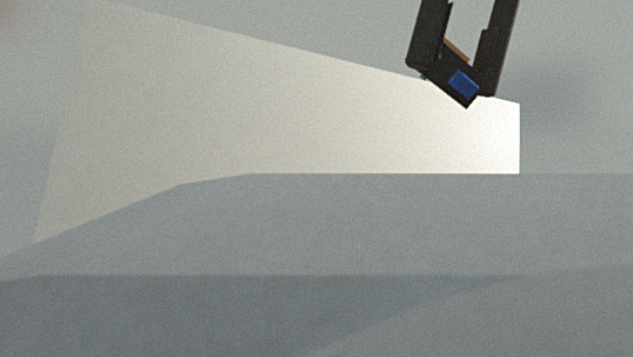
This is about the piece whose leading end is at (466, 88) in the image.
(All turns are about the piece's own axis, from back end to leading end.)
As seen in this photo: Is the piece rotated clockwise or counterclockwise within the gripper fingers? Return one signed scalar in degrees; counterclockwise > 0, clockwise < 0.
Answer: -14

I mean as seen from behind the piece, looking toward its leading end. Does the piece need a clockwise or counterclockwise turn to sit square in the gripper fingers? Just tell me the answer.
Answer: clockwise

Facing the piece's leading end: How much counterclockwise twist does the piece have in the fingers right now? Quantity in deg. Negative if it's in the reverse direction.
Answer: -14
